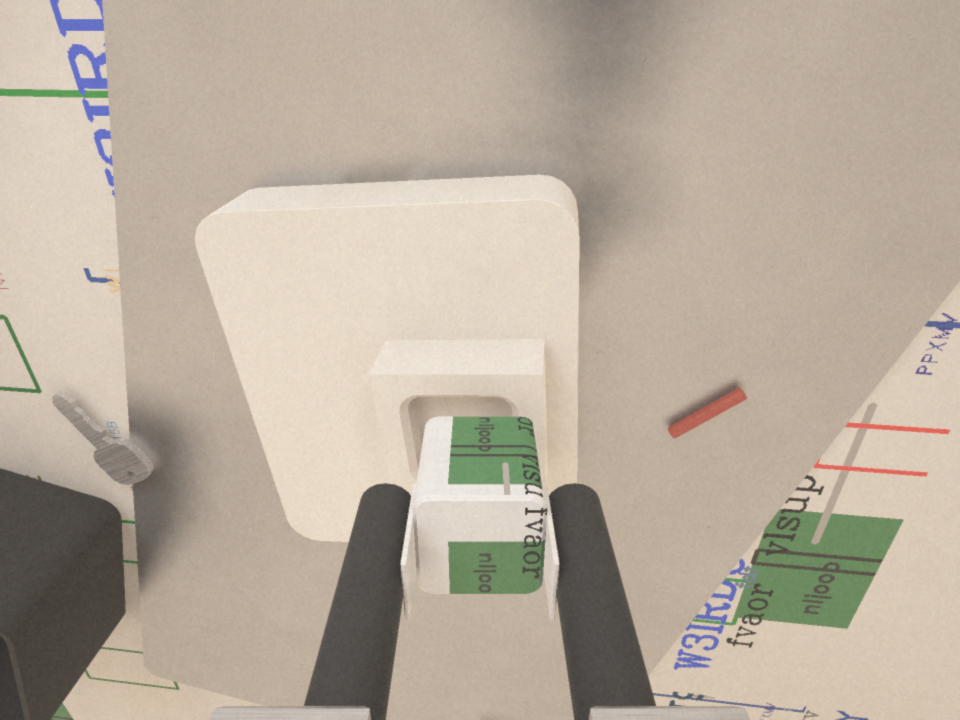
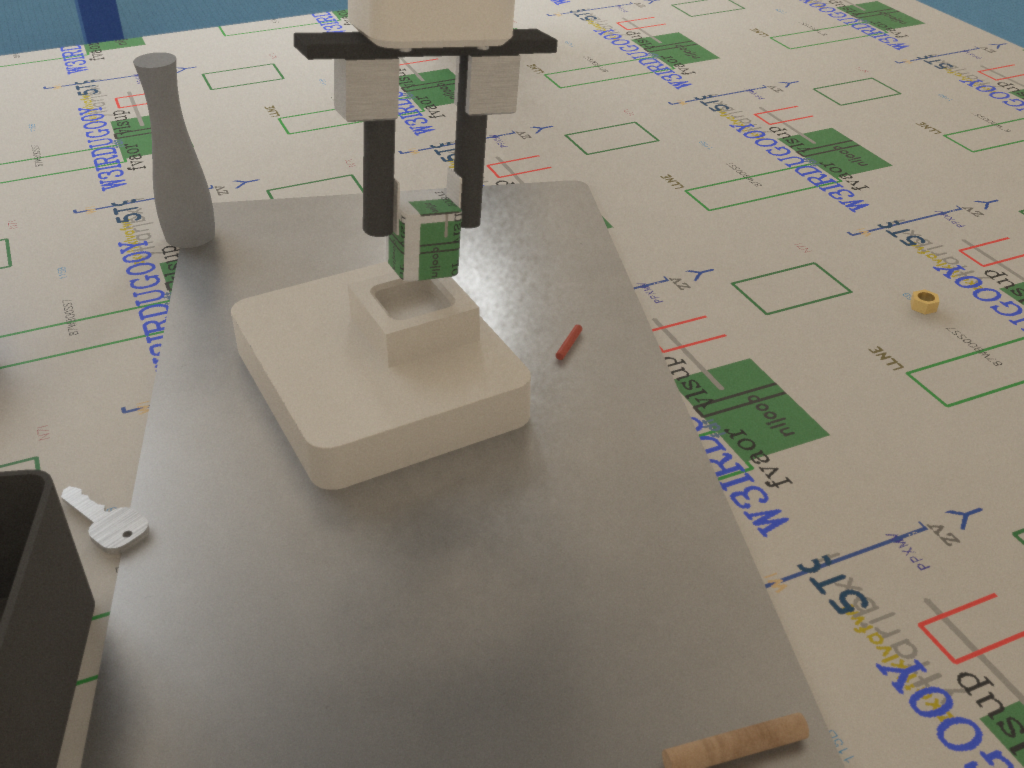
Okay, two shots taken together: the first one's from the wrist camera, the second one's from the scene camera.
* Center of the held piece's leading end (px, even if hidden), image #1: (479, 460)
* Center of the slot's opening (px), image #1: (461, 443)
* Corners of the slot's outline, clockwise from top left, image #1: (404, 400), (510, 401), (515, 483), (418, 481)
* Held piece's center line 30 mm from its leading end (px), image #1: (479, 542)
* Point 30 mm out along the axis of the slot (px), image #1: (443, 522)
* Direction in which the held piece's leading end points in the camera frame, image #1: [0.00, -0.44, 0.90]
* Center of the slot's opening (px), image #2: (412, 295)
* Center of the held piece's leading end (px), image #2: (421, 267)
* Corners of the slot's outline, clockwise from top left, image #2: (371, 288), (427, 273), (454, 303), (396, 319)
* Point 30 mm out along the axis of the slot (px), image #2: (409, 239)
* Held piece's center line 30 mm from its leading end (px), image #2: (423, 206)
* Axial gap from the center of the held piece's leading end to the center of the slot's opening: 11.4 mm
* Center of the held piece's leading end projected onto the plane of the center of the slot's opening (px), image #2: (422, 288)
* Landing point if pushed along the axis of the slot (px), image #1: (484, 433)
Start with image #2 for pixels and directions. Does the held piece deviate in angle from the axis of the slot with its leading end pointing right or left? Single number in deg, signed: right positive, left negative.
-5
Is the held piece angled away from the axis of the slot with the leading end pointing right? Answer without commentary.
No
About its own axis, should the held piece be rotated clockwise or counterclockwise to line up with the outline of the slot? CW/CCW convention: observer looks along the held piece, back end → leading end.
Counterclockwise
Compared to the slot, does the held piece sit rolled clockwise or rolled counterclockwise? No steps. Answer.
Clockwise
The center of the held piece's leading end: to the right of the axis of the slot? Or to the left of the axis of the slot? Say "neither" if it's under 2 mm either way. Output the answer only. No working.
Right
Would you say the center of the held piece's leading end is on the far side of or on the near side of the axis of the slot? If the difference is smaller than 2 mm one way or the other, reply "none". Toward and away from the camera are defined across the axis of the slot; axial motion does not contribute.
Far side
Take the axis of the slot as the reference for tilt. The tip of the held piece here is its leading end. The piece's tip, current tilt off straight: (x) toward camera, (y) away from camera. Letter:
x
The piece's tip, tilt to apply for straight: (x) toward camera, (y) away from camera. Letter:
y
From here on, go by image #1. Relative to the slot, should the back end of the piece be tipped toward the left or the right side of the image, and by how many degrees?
Toward the left side, 6 degrees
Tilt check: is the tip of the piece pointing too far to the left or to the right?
left
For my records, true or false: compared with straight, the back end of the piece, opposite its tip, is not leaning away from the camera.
True
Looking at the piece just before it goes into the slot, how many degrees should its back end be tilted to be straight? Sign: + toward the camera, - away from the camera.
-6°
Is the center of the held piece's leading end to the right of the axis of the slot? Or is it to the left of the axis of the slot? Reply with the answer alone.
Right
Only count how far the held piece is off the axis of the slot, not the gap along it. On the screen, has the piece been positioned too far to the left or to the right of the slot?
It has been positioned too far to the right.
